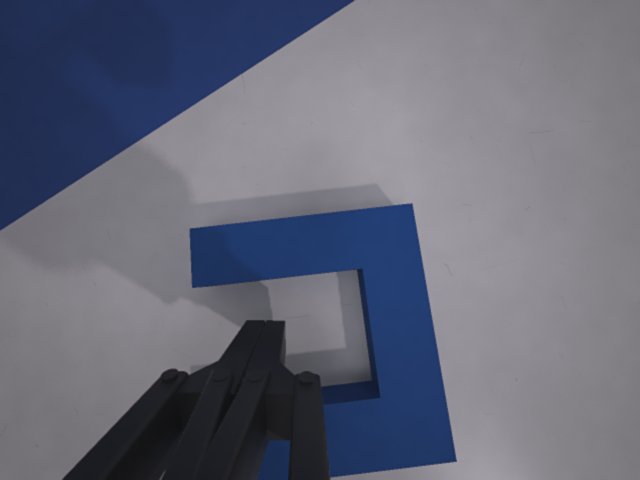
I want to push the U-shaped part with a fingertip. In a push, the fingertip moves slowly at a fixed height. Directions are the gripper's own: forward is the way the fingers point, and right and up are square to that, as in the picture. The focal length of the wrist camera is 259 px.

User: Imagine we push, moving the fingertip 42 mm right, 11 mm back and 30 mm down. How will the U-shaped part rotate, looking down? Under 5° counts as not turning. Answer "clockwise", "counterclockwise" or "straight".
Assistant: counterclockwise

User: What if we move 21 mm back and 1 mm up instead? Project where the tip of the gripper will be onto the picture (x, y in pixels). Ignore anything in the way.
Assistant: (253, 367)

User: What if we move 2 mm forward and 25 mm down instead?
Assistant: (268, 381)

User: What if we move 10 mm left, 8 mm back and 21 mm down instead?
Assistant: (239, 392)
